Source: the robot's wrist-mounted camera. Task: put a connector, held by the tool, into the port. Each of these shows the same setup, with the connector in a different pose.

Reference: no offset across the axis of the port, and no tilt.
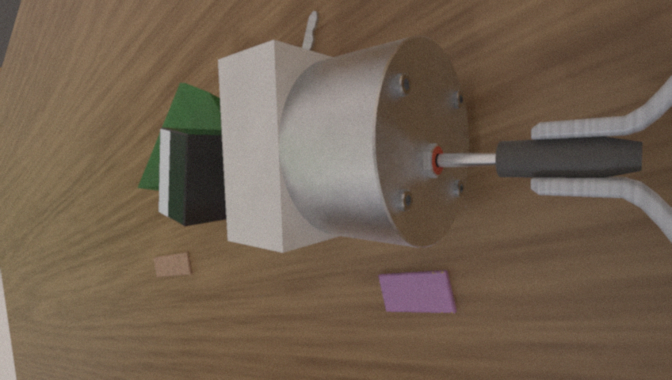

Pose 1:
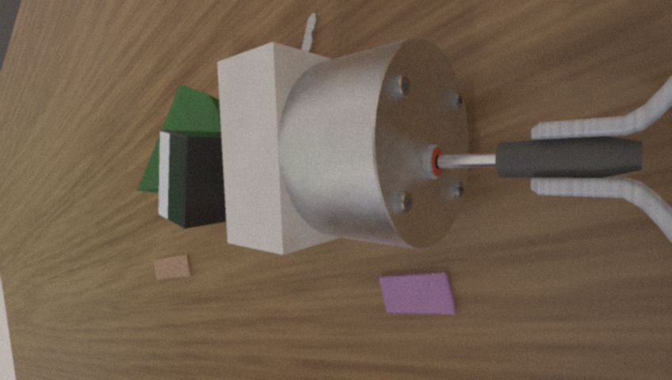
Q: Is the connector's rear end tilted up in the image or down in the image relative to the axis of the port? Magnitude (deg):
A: up, 0.3°
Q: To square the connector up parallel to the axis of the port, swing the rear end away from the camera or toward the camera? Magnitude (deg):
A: toward, 0.1°
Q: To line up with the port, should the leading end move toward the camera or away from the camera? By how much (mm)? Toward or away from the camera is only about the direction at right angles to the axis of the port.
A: 0 mm
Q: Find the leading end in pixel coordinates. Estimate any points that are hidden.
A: (438, 161)
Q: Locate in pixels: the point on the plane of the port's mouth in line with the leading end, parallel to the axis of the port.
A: (437, 161)

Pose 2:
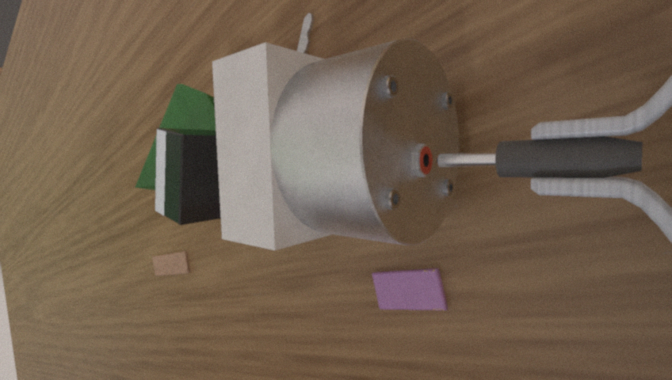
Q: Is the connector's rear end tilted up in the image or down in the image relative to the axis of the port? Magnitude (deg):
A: 0.0°
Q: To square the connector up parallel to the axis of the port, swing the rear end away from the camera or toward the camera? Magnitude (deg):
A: away, 0.1°
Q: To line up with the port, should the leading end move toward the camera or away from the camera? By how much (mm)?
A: 0 mm
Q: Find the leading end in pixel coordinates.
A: (438, 160)
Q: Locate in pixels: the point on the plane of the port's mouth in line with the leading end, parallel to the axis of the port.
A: (426, 160)
